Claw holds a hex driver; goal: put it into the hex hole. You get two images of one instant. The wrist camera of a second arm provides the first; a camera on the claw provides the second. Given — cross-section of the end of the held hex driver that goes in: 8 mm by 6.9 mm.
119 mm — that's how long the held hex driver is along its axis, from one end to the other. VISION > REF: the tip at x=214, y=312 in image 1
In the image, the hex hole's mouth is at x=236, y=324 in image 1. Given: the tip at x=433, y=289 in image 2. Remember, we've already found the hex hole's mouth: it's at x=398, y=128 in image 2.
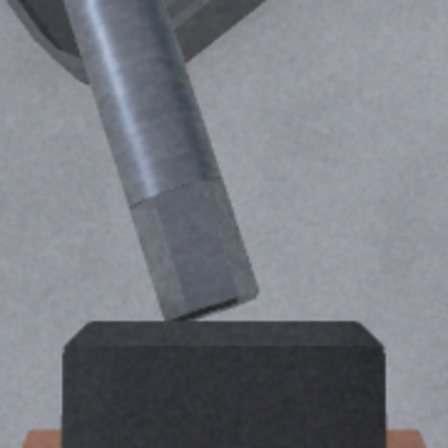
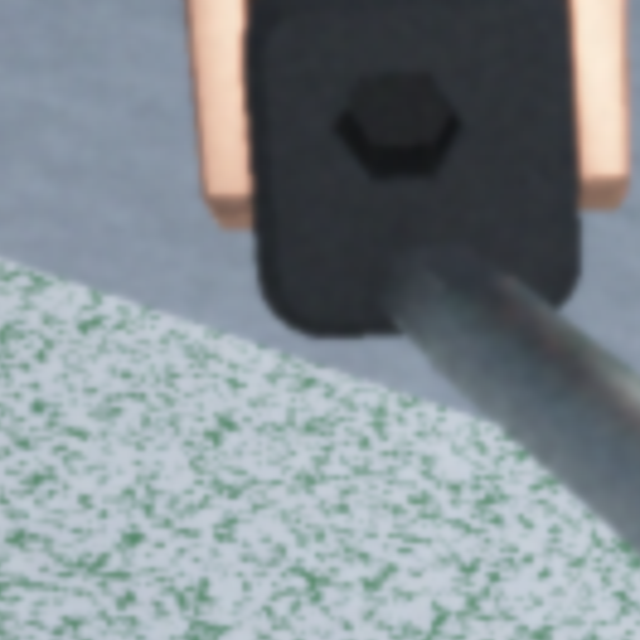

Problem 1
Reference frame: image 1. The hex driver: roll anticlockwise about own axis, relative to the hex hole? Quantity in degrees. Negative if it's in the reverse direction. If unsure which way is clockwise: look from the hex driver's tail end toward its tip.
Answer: 2

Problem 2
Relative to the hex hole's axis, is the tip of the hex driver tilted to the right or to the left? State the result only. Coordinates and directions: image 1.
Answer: right

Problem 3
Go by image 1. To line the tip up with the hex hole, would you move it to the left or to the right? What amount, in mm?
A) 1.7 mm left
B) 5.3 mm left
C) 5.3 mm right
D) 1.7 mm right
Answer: D

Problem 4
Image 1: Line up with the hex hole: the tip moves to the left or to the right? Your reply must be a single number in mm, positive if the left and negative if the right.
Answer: -1.7

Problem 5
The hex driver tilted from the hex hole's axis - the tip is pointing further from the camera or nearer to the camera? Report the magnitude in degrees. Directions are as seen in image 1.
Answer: 0°

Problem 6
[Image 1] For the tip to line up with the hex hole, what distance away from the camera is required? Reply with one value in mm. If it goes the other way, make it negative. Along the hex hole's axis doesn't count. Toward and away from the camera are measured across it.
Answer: -11.4

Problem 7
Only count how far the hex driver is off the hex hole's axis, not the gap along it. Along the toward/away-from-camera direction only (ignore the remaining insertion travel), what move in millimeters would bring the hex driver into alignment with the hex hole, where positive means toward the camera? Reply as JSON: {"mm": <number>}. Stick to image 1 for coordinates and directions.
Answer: {"mm": 11.4}
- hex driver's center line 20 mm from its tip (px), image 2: x=530, y=370
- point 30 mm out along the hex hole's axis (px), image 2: x=385, y=249
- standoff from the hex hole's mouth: 1.2 mm
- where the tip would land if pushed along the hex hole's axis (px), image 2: x=433, y=284
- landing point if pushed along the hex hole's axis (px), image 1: x=214, y=328
